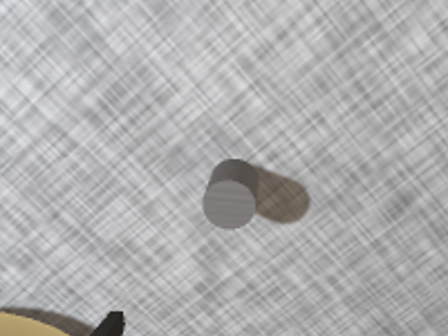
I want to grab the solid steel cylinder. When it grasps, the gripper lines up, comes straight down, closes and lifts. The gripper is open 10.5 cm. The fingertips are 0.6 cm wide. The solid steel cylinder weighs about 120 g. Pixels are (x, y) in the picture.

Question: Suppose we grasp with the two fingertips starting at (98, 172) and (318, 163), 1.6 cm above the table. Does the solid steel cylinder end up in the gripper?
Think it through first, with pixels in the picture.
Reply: Way in: clear.
The fingers overlap it by 1.5 cm from their tips.
They only catch its edge, so the first finger pushes it aside.
Answer: No
